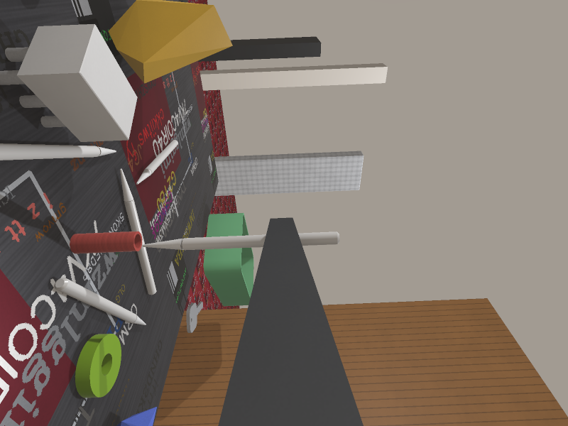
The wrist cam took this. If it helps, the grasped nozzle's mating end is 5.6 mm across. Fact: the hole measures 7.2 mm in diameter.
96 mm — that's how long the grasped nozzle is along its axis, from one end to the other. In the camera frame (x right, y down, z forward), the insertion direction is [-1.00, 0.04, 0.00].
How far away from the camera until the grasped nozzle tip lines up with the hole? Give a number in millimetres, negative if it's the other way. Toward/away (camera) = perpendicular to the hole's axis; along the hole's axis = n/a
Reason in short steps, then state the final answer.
Leading end at (143, 245), hole at (137, 241)
Gap along the axis ≈ 1.4 mm
Pushed straight in, it lands at (140, 245)
Its miss has a component of 2.3 px farther from the camera
Scale that way ≈ 0.91 px/mm
Offset = 2.3 / 0.91 = 2.5 mm
Answer: -2.5

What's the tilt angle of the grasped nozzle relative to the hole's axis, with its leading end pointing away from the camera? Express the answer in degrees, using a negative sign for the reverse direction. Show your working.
If it were straight, the grasped nozzle would be seen about 66° from end-on
It's seen about 59° from end-on
Its tail end leans 66 - 59 = 7° closer to the camera, so its leading end points farther from the camera
Answer: +7

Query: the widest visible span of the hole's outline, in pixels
15

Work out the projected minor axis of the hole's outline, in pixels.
7

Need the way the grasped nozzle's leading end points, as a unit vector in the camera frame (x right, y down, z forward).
[-0.99, 0.05, 0.12]

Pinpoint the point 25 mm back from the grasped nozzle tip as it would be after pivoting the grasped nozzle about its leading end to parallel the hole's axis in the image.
(193, 243)

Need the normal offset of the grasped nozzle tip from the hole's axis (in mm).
3.4
